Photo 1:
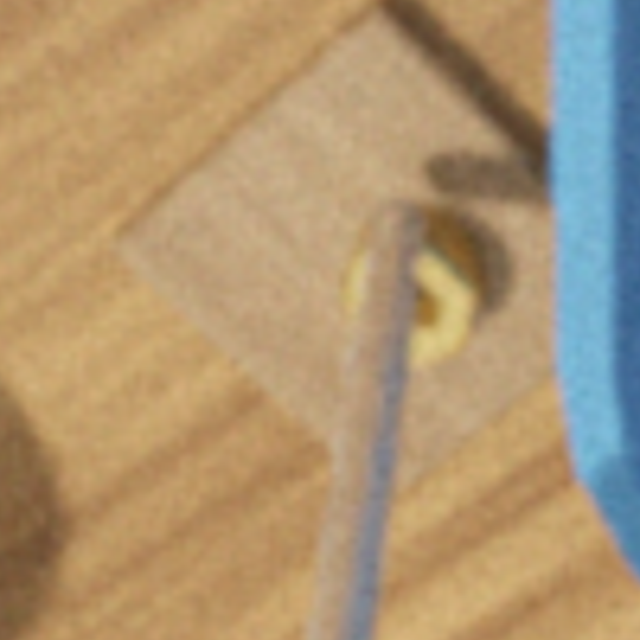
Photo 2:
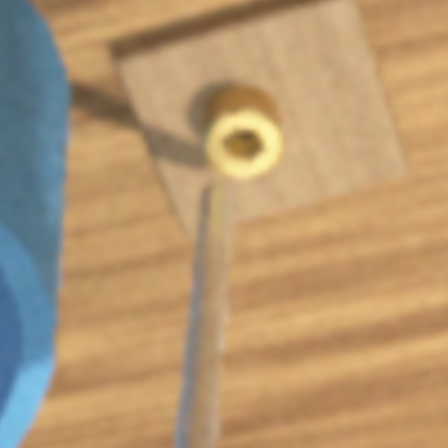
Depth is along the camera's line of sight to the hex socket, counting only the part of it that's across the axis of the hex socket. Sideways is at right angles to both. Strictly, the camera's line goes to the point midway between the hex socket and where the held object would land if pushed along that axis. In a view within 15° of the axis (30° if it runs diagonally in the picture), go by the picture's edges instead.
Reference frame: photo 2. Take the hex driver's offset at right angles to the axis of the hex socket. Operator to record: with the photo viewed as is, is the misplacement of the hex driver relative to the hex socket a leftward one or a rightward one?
Leftward

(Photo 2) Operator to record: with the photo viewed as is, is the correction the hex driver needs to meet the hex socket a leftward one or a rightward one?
Rightward

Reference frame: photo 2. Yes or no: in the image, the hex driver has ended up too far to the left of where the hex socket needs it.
Yes

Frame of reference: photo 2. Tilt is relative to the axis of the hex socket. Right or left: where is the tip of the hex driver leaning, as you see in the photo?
right

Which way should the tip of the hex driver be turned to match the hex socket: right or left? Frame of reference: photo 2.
Left

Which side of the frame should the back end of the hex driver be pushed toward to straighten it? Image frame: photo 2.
Right

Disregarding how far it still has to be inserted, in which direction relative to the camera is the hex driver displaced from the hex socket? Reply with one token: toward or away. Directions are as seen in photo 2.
away

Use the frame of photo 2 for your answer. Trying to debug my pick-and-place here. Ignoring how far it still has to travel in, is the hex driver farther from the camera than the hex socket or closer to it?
Farther

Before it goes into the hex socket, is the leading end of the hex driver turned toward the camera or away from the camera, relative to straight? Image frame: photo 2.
away

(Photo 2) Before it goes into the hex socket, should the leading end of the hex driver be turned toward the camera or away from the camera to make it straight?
toward

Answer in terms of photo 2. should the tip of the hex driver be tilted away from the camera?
no
